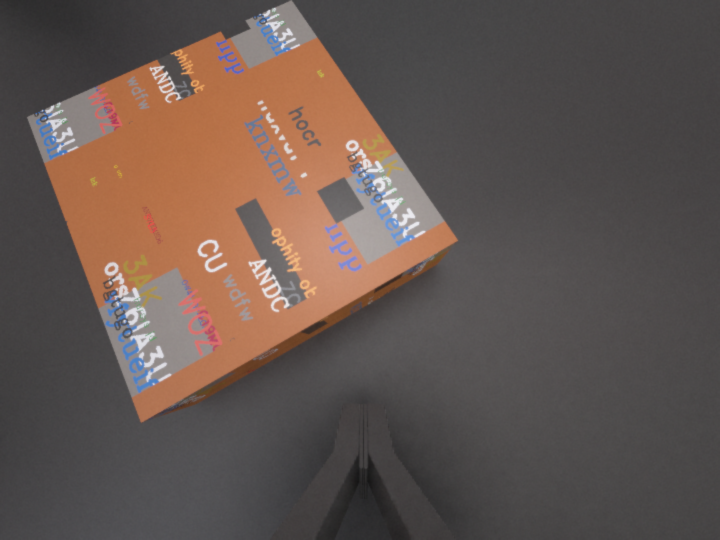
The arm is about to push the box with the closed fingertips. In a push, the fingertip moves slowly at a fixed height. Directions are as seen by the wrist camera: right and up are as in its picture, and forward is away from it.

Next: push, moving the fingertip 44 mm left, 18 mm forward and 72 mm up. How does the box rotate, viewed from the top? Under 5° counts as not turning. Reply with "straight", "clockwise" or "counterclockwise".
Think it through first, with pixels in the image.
The push goes from [363, 418] to [261, 231].
In the image, it goes mostly up.
The center of mass is at [245, 195].
The push's line passes through the center of mass.
Pushing up, through the center of mass, slides it with almost no turn.
Answer: straight

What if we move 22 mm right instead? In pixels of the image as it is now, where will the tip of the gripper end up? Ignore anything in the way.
[423, 418]

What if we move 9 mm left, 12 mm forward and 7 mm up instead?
[342, 387]

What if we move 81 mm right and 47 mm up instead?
[581, 292]

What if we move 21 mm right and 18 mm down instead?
[421, 466]
